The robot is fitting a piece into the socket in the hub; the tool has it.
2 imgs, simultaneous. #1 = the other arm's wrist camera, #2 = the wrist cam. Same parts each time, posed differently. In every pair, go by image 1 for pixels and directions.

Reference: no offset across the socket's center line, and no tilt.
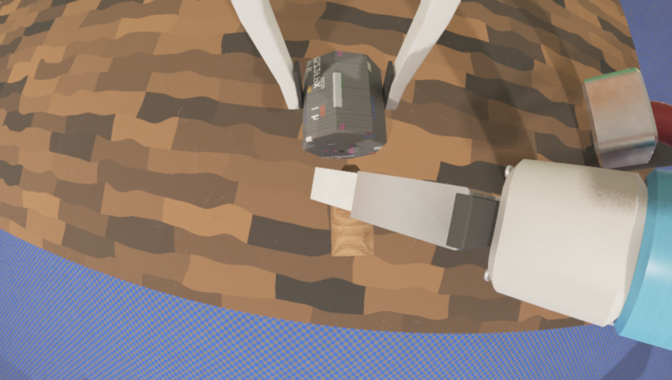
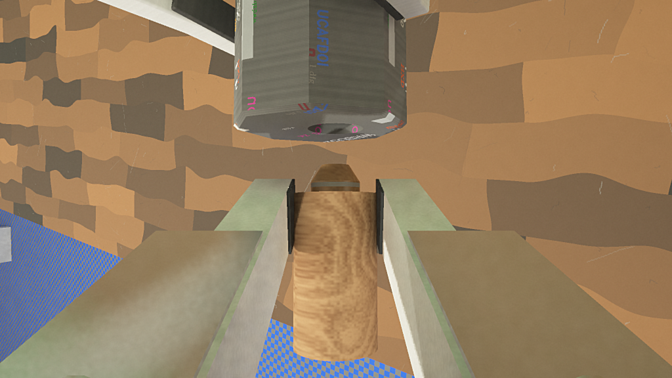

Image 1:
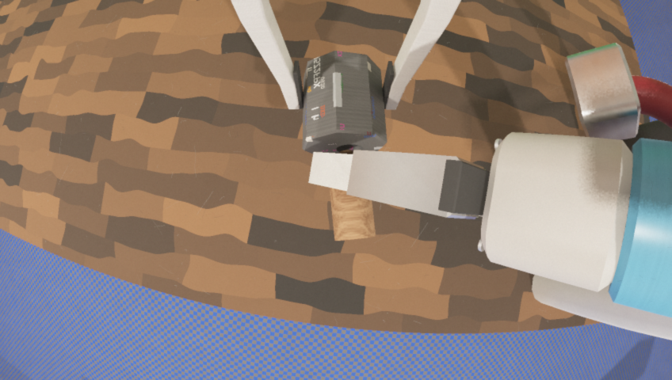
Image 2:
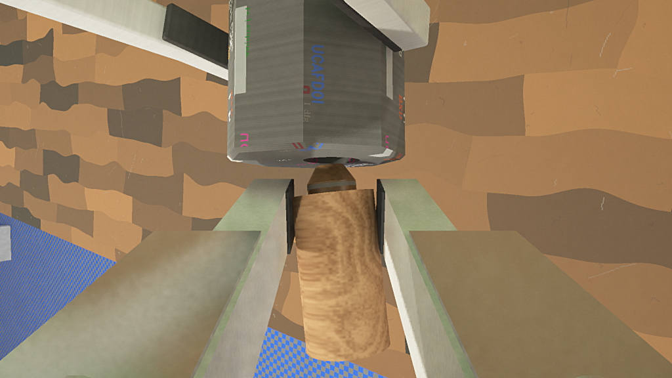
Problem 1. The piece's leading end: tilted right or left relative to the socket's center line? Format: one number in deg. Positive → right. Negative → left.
-4
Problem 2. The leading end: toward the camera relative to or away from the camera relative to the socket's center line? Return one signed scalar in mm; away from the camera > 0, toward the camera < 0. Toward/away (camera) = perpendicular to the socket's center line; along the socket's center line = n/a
1.8
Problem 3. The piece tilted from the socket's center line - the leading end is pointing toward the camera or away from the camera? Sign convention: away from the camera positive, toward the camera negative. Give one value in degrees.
-4

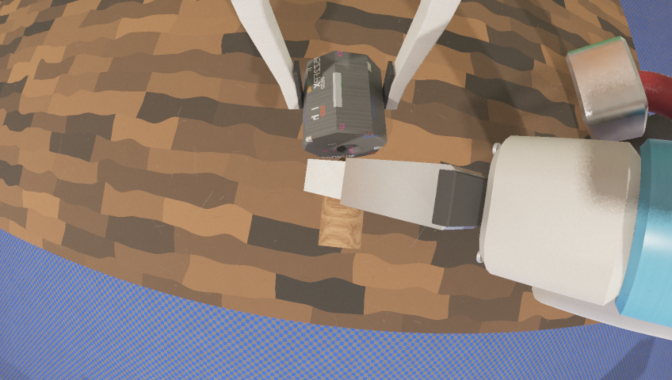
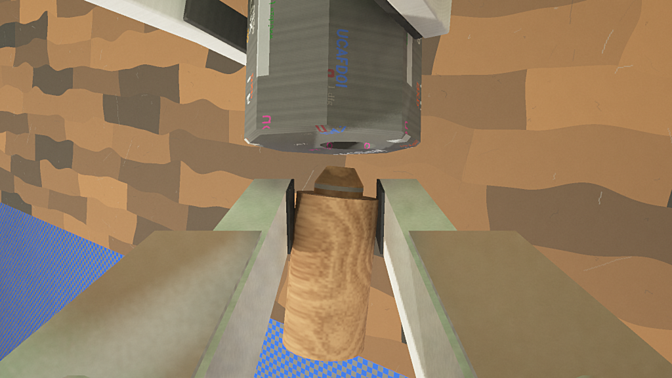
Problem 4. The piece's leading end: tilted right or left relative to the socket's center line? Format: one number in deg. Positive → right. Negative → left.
7
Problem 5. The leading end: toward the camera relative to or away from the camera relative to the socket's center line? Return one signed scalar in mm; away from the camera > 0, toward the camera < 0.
-1.1
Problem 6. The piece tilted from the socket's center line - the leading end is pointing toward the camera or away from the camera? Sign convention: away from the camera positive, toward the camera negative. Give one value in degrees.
-1

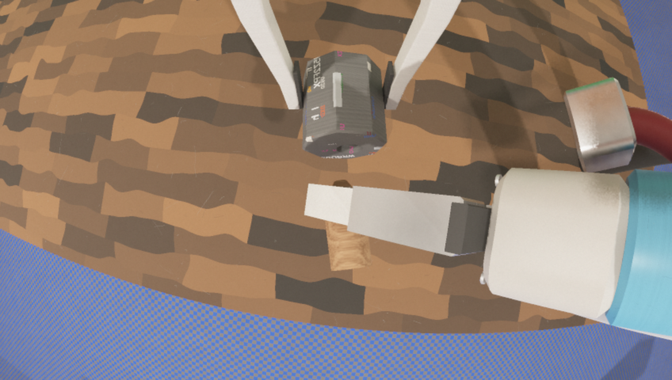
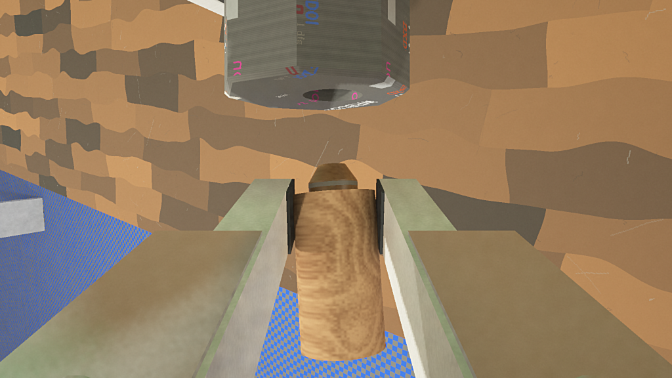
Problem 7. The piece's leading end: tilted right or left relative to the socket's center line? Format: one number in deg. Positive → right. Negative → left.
-6
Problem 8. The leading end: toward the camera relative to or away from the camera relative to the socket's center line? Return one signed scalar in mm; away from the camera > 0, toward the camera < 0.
6.5
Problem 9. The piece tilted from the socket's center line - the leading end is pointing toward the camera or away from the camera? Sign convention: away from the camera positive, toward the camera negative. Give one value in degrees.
1
